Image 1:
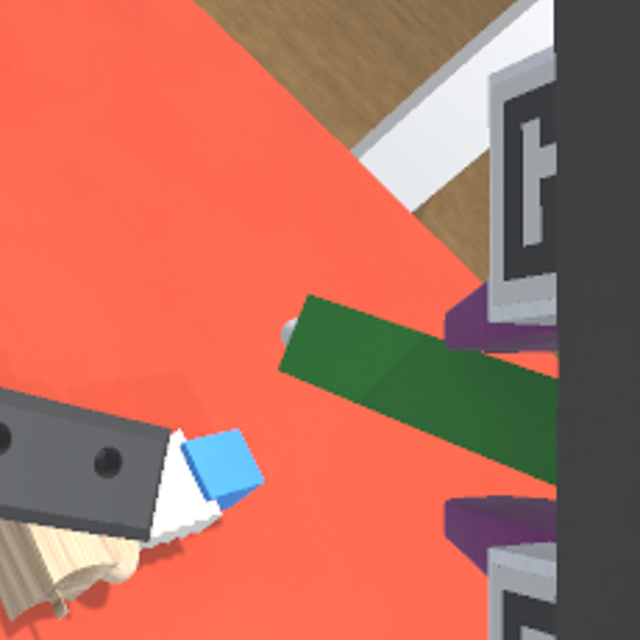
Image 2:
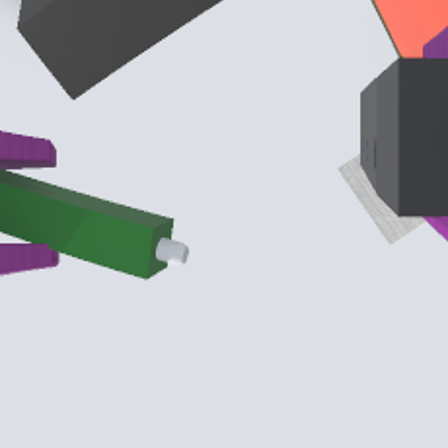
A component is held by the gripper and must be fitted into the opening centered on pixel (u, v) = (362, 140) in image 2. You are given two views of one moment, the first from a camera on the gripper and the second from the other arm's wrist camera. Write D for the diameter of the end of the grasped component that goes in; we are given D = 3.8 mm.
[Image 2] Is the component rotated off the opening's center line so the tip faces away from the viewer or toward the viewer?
Toward
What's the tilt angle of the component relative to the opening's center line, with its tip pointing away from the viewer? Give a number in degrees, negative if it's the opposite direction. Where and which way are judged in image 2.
-7
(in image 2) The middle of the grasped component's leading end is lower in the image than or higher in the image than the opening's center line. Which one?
Lower
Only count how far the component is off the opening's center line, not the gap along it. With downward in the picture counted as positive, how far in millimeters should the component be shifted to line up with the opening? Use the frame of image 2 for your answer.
-18 mm
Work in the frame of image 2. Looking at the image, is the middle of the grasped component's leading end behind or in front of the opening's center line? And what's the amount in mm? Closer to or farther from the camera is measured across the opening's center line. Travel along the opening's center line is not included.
Behind, 5 mm
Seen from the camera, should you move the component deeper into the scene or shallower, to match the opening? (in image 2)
Shallower
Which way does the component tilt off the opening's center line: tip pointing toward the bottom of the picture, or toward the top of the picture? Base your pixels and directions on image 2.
Down
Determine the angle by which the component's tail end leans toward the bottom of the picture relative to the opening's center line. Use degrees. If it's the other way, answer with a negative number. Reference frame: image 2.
-13
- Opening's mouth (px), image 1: (108, 463)
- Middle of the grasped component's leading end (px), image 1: (290, 332)
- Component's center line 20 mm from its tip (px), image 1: (427, 384)
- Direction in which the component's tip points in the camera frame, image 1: [-0.79, -0.29, 0.55]
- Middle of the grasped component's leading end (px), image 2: (185, 255)
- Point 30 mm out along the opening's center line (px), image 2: (172, 139)
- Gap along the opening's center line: 29 mm
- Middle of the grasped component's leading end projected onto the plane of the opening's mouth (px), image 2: (362, 256)
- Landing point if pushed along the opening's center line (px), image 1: (156, 327)
